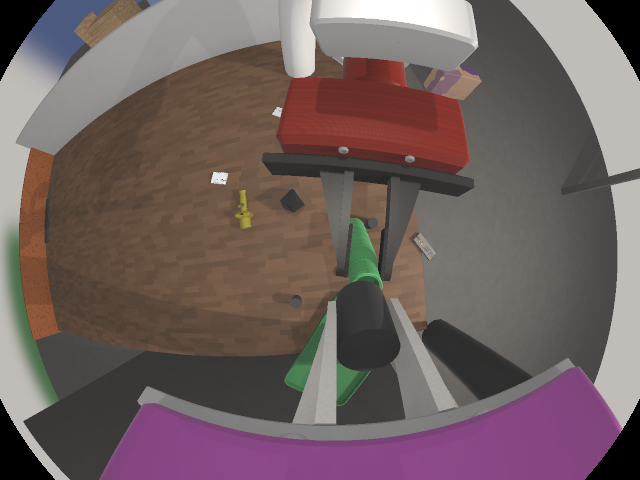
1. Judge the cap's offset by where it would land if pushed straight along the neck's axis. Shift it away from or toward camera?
Away
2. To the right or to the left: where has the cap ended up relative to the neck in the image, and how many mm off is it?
To the left, 3.8 mm
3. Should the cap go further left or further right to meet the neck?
right
